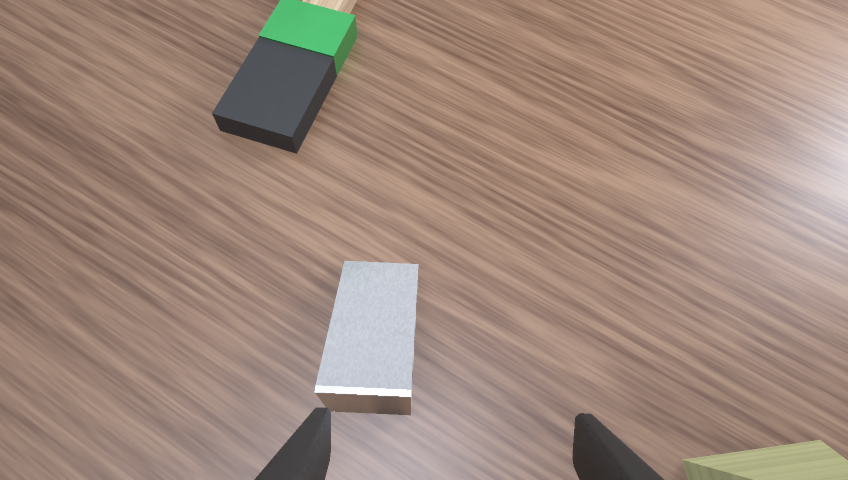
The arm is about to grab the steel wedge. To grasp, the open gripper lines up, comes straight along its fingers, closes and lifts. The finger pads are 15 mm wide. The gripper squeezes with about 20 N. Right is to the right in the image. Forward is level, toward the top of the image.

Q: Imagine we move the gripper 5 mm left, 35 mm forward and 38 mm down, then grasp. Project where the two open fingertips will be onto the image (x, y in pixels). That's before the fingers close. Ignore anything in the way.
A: (337, 340) and (520, 344)

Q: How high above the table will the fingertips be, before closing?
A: 16 mm

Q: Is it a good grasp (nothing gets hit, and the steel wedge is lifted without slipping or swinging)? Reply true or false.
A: false

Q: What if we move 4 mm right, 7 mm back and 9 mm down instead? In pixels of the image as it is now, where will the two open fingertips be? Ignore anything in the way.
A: (350, 463) and (584, 468)

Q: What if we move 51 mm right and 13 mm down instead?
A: (523, 439) and (747, 444)
